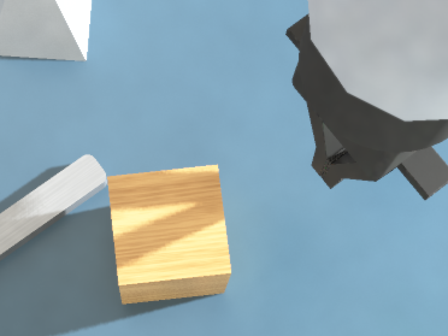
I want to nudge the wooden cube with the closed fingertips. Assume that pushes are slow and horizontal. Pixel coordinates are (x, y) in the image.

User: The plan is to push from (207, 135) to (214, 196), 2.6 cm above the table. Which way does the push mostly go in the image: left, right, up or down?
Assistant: down

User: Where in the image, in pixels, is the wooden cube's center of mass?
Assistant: (168, 237)

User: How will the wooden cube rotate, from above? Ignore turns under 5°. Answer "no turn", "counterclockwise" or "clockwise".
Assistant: clockwise
